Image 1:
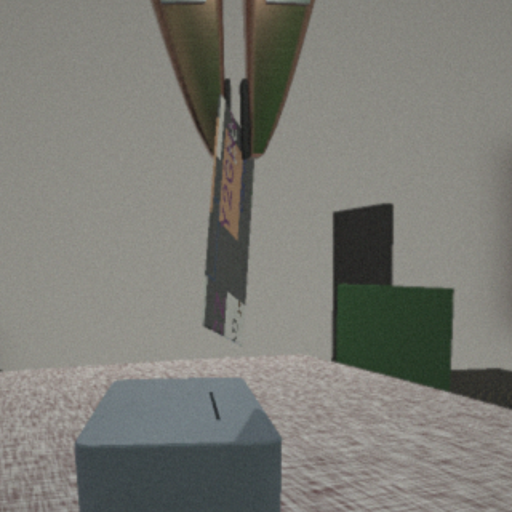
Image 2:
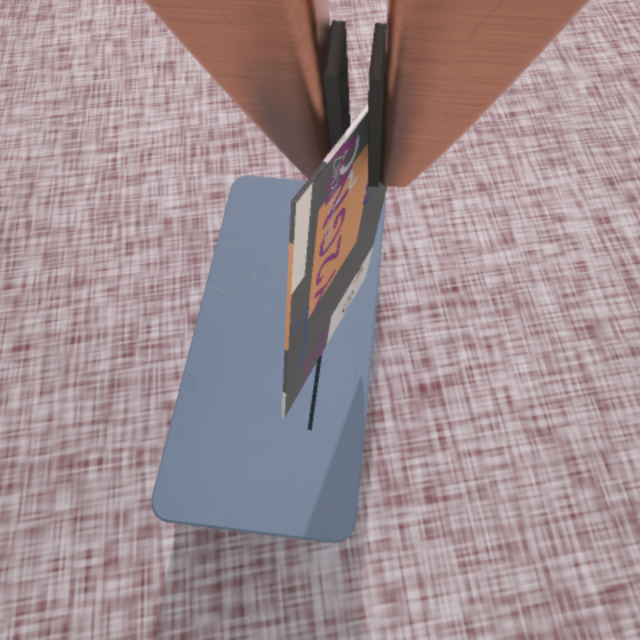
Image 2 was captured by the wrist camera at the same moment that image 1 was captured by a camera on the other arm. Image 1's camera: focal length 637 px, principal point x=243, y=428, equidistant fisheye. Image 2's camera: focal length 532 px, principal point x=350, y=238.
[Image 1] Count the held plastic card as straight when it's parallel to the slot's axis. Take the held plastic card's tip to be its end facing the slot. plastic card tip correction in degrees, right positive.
4

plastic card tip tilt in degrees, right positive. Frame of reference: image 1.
-4

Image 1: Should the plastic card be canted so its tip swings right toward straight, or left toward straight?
Right

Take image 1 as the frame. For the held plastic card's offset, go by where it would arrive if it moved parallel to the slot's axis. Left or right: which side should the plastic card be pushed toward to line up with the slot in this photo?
left

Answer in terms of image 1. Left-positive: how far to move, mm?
4.1 mm

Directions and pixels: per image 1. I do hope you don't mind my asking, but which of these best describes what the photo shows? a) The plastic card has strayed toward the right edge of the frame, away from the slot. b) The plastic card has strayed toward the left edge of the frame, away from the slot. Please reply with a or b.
a

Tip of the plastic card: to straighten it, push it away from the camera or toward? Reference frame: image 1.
Away

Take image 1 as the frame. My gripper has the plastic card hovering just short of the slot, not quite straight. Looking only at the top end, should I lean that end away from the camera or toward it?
Toward the camera.

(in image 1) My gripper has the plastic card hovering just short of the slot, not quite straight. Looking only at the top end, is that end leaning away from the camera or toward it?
Away from the camera.

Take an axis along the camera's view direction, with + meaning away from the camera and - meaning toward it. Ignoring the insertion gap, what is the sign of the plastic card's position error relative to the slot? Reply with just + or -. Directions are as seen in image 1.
-
